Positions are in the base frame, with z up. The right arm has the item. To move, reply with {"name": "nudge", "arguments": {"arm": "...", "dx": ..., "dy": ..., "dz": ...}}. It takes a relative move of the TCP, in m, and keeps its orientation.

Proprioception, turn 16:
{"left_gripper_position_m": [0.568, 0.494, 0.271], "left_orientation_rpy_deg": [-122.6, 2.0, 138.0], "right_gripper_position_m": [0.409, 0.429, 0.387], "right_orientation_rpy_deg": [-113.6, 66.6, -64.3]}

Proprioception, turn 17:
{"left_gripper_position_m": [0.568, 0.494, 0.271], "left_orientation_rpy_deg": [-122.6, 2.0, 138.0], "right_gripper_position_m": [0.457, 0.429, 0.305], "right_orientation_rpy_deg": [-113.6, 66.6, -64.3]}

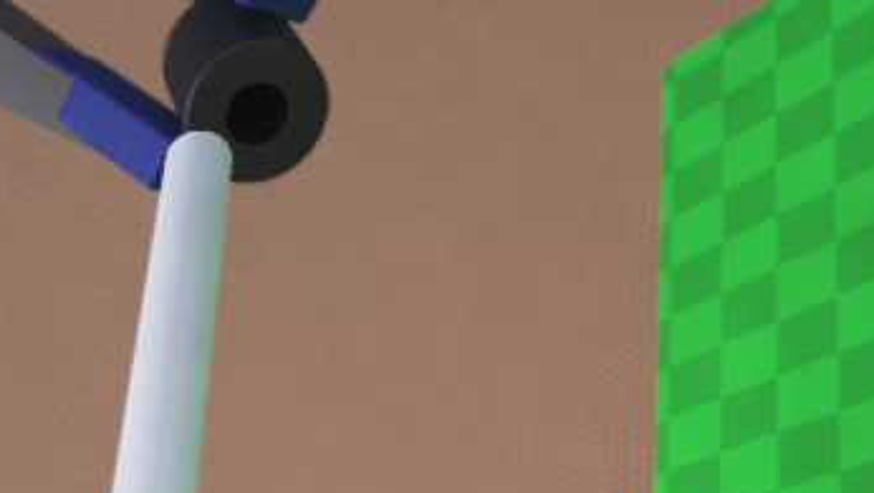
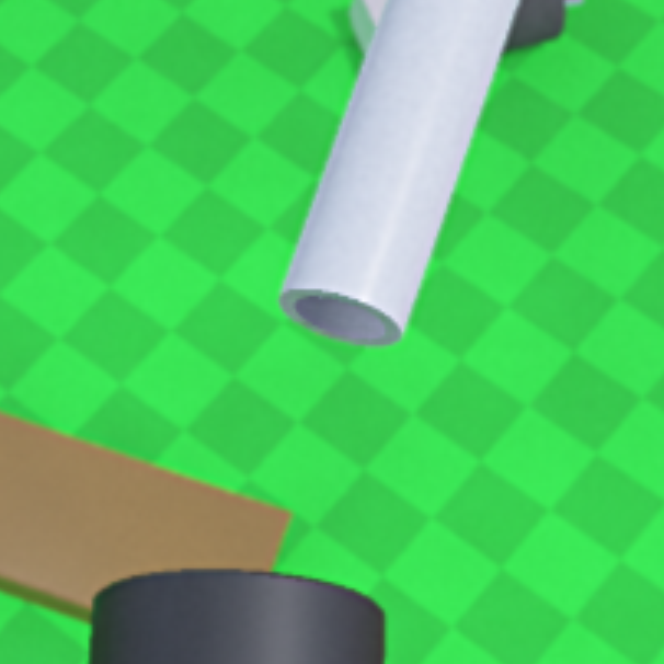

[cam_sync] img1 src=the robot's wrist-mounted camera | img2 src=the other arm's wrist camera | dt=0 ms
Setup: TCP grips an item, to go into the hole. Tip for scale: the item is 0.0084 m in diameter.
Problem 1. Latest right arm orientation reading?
[-113.6, 66.6, -64.3]

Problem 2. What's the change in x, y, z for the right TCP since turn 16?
[0.048, 0.000, -0.082]

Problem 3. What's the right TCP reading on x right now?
0.457 m
